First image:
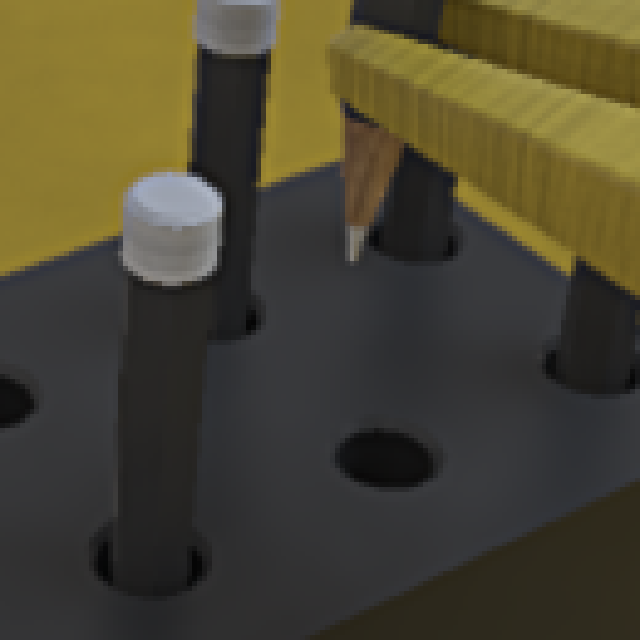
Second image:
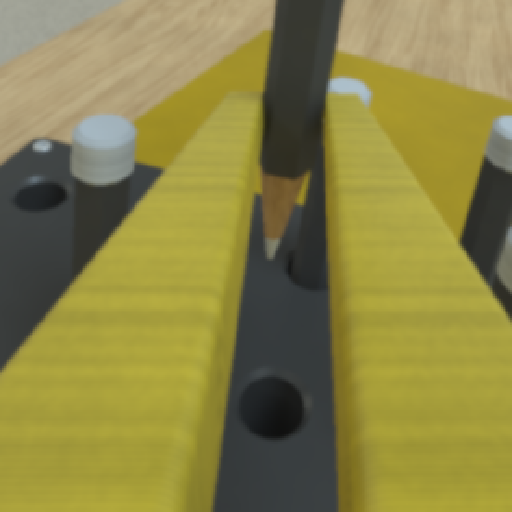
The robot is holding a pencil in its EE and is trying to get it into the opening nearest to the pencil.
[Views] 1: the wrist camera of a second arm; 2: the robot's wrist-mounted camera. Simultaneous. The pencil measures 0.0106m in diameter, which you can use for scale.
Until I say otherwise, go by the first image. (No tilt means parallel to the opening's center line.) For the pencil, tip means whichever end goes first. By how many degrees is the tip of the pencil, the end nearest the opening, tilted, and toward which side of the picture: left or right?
2.8° to the left

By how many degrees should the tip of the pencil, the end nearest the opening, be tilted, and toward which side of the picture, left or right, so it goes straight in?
2.8° to the right

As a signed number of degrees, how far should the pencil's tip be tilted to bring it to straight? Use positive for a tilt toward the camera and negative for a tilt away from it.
+2.5°

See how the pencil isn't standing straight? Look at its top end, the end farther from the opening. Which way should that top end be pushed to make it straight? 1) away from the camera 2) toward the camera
1

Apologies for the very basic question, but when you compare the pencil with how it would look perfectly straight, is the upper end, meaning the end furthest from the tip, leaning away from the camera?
No

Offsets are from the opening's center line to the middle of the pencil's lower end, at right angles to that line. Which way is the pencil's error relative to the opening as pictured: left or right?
Left

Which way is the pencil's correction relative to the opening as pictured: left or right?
Right

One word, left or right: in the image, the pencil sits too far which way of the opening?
left
